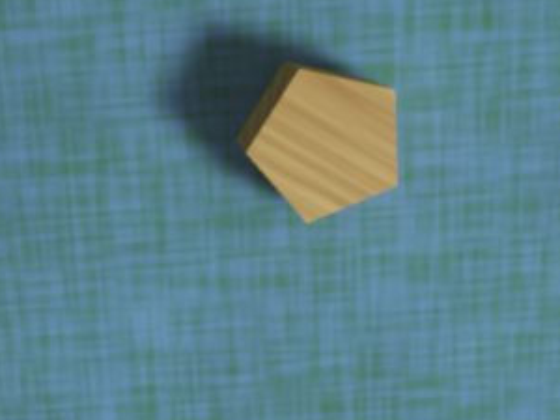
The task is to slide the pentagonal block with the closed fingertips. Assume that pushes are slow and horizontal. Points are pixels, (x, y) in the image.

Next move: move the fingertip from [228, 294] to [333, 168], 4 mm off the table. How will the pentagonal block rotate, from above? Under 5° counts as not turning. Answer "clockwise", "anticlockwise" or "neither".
anticlockwise
